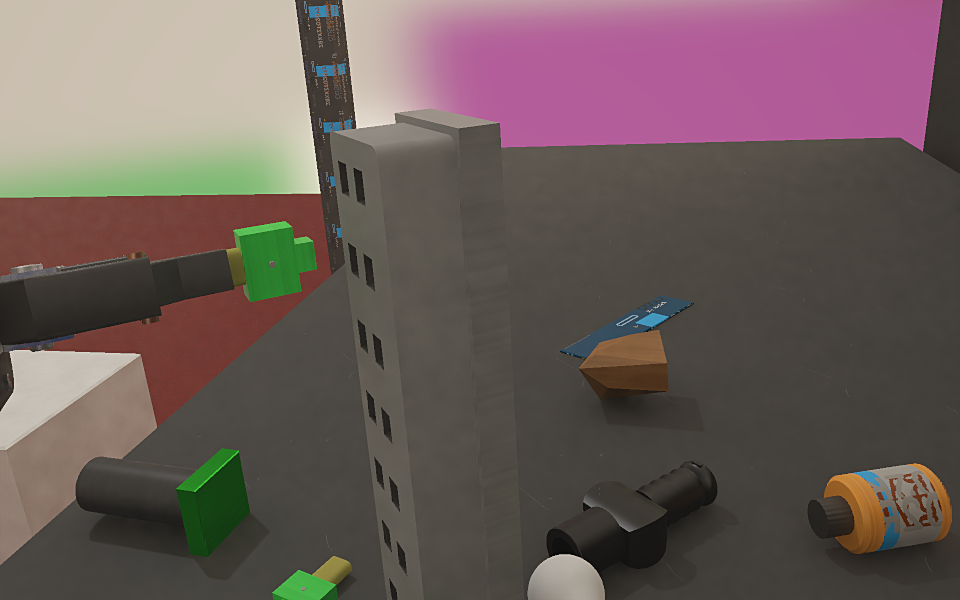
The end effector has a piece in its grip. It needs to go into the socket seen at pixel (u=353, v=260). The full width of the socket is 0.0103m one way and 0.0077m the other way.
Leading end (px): (312, 252)
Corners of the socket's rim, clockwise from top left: (348, 243), (355, 248), (359, 278), (351, 272)
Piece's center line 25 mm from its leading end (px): (234, 267)
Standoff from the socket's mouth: 12.2 mm
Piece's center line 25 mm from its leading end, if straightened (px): (234, 267)
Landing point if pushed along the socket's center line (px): (348, 245)
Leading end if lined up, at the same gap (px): (317, 267)

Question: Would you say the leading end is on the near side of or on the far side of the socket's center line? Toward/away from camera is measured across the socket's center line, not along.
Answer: Far side

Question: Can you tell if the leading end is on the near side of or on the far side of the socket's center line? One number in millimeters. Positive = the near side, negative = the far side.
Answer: -2.8

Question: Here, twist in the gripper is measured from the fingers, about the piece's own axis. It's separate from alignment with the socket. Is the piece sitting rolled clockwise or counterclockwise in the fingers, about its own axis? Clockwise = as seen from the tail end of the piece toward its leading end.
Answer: Clockwise

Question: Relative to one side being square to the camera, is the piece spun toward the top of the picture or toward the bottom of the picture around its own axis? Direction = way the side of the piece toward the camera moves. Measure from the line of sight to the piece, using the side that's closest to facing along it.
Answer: Down
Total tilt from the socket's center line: 0°
